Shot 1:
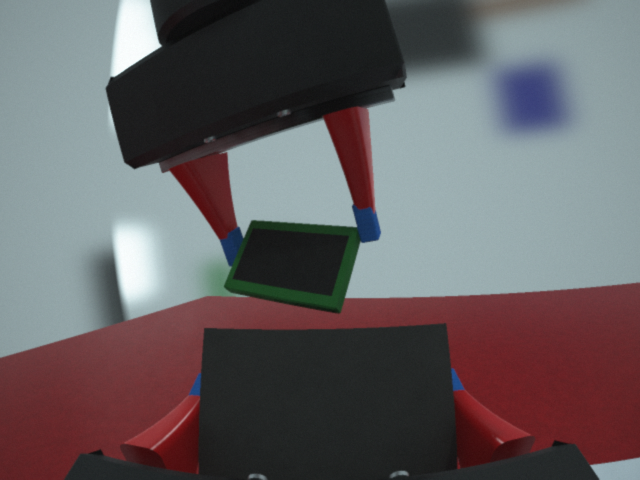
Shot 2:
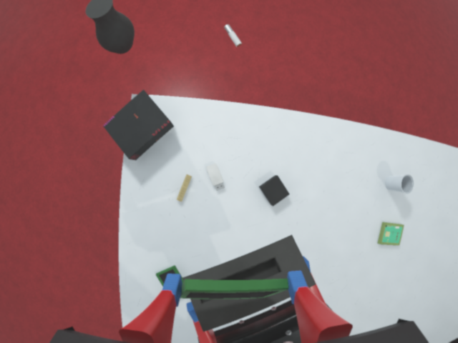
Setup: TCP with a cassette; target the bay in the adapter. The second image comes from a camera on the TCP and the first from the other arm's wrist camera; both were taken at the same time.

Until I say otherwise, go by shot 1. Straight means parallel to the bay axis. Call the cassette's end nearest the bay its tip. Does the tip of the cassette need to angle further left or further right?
Further right
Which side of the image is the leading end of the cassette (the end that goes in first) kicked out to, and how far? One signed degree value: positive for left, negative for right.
17°
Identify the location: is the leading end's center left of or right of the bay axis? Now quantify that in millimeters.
Left, 14 mm
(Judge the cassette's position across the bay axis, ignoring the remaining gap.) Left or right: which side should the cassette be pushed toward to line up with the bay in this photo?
right
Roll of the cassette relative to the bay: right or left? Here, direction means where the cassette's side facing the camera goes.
Left
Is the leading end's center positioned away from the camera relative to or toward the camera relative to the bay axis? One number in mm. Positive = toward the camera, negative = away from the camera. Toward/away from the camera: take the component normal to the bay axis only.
5
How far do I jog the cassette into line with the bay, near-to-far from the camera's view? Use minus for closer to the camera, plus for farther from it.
+5 mm
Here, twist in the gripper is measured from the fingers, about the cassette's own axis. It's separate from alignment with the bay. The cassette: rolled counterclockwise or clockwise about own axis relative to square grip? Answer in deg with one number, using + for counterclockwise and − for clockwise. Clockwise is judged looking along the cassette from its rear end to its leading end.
2
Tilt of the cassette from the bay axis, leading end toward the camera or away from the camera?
Away
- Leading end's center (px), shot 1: (276,300)
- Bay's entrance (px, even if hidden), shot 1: (310,342)
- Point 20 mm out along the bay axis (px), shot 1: (309,297)
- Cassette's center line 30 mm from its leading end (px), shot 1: (298,239)
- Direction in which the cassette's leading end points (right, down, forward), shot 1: [-0.28, 0.86, -0.43]
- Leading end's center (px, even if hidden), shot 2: (223,294)
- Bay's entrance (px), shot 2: (239,280)
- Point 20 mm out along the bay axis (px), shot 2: (239,278)
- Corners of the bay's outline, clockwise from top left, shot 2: (195,288), (274,257), (281,271), (201,303)
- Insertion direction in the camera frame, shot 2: [0.01, 0.49, 0.87]
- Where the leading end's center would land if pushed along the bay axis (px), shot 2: (224,295)
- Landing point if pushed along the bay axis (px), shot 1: (275,339)
